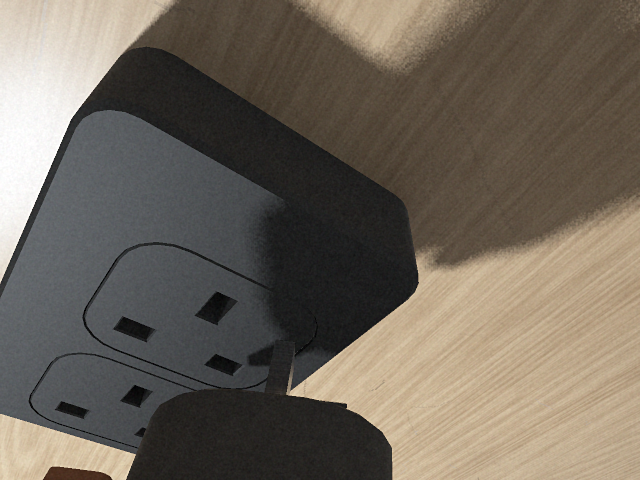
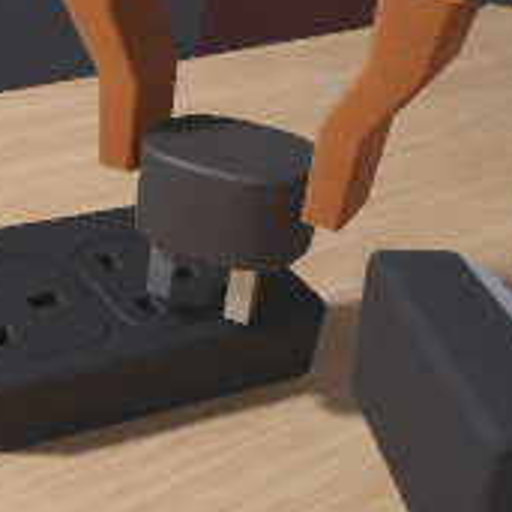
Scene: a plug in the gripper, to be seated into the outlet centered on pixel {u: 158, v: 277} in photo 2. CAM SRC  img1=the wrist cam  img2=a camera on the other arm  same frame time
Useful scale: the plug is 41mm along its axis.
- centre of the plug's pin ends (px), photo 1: [284, 373]
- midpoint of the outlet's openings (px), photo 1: [200, 327]
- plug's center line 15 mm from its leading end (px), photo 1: [273, 438]
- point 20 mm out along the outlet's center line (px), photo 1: [179, 413]
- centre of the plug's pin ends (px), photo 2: [213, 291]
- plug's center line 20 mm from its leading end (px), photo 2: [223, 223]
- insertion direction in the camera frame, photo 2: [-0.11, 0.81, 0.58]
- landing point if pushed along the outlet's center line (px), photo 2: [209, 311]
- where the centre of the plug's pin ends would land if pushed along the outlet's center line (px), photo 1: [286, 349]
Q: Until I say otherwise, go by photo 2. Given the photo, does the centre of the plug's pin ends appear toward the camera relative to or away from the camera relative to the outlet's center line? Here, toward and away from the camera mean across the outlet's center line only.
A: toward
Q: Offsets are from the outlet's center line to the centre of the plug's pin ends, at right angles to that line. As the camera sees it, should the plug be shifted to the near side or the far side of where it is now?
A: the far side
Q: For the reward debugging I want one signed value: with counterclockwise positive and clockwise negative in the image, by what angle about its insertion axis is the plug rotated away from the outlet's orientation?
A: 32°
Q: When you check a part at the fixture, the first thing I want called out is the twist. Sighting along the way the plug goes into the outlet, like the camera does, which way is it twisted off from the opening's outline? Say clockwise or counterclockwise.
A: counterclockwise
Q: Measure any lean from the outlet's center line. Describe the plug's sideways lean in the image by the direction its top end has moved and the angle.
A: Left, 3°
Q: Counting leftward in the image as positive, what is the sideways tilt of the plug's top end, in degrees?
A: 3°
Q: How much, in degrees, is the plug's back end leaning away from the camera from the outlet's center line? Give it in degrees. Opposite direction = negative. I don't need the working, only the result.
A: 4
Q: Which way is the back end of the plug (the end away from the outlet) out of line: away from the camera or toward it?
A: Away from the camera
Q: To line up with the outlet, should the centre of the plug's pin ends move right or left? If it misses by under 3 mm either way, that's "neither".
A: left
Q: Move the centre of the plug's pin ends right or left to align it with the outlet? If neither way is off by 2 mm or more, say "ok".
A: left
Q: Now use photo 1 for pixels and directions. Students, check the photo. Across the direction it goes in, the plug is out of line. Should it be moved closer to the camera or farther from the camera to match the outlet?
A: Closer
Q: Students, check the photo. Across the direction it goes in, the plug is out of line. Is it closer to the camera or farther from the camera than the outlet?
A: Farther
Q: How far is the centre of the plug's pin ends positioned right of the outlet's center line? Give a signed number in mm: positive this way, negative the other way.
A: 19.3
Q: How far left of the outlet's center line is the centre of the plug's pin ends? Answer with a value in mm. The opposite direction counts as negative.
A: -19.3
